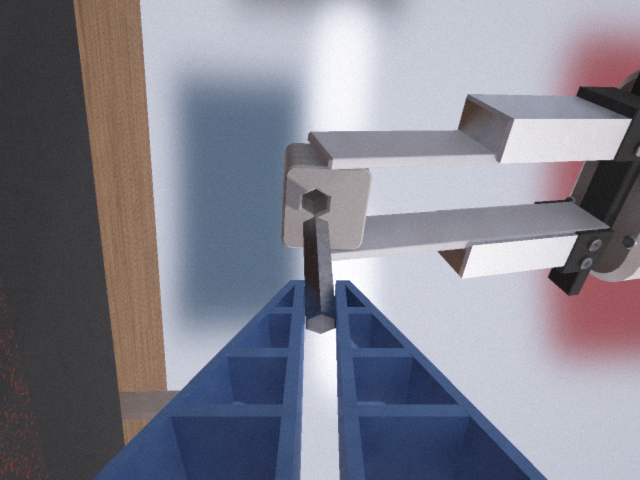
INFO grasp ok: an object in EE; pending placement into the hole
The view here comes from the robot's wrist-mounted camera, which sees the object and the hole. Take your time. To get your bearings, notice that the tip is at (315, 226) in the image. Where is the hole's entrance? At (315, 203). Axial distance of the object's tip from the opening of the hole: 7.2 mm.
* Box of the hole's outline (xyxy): [301, 190, 328, 215]
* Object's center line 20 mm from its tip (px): (318, 280)
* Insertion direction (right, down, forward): [-0.06, -0.54, 0.84]
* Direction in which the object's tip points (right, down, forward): [-0.04, -0.65, 0.76]
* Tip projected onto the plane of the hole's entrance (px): (314, 213)
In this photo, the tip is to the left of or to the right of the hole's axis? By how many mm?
Left, 0.6 mm
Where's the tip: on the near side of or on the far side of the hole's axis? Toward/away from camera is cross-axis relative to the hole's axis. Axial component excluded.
Far side
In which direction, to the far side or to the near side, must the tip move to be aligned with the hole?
Near side
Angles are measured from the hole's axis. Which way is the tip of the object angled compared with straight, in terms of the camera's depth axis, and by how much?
Toward the camera, 7°
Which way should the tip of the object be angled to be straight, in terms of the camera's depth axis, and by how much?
Away from the camera, 7°
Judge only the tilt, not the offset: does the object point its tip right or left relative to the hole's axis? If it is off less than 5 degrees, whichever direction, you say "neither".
neither
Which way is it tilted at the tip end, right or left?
right
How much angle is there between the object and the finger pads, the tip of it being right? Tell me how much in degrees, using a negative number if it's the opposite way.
-2
